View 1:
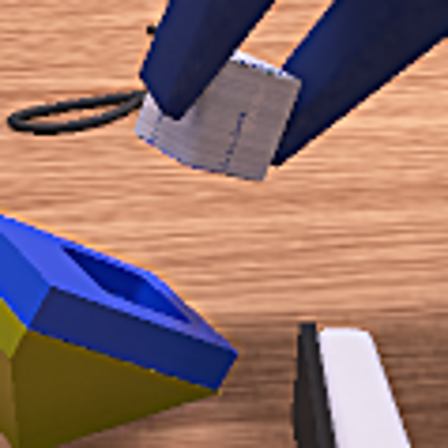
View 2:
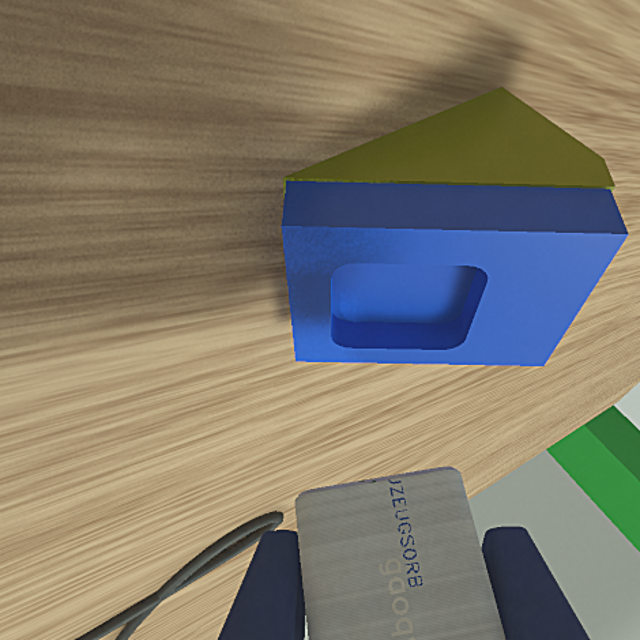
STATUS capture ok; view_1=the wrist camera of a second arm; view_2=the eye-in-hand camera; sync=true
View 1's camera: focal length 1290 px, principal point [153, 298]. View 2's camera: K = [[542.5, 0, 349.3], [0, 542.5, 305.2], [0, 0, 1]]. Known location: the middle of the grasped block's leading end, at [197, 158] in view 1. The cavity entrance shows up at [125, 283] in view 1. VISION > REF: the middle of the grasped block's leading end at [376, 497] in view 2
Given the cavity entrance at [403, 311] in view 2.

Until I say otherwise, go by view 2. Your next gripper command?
Swing the grasped block's tail end 9° left and 4° towards the camera, pivoting on its leading end. Twist it 3° clockwise, as seen from its tail end. Move the grasped block 6.1 mm right and 6.0 mm towards the camera. Then push it straight in.
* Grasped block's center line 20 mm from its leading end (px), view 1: [228, 75]
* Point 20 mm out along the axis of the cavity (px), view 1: [168, 207]
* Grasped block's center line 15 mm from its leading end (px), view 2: [395, 603]
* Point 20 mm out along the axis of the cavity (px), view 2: [410, 411]
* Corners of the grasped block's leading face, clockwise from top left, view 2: [297, 491], [455, 464], [437, 502], [311, 524]
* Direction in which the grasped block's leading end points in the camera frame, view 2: [-0.16, -0.83, 0.54]
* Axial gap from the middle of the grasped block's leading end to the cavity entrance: 31.8 mm
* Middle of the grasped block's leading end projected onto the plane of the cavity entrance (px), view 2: [372, 330]
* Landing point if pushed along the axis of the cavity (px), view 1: [130, 278]
